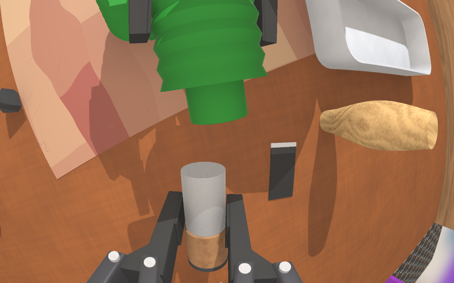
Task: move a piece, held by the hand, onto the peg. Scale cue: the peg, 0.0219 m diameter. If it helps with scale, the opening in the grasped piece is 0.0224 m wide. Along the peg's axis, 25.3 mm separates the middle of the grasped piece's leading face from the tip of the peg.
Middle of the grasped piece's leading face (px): (219, 117)
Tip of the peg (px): (203, 169)
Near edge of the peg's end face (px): (202, 178)
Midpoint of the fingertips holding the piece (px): (204, 39)
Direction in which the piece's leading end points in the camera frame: [0.14, 0.94, 0.31]
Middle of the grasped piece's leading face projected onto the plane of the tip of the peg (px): (219, 169)
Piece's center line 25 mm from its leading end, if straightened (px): (218, 62)
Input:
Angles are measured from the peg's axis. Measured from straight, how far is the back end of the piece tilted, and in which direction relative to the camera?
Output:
3°, toward the camera
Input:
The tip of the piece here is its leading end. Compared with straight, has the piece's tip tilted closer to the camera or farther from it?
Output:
Farther from the camera.
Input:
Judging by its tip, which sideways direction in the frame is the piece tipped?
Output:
Right
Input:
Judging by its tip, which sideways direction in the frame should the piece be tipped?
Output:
Left
